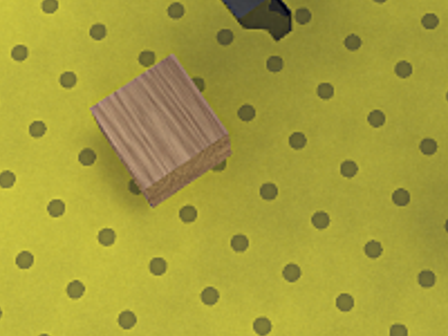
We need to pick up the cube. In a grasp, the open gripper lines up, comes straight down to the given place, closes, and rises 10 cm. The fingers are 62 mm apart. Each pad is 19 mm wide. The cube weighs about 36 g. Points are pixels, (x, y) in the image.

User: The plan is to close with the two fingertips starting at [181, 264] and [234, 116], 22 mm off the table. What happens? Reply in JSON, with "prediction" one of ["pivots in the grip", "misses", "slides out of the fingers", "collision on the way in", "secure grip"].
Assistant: {"prediction": "slides out of the fingers"}
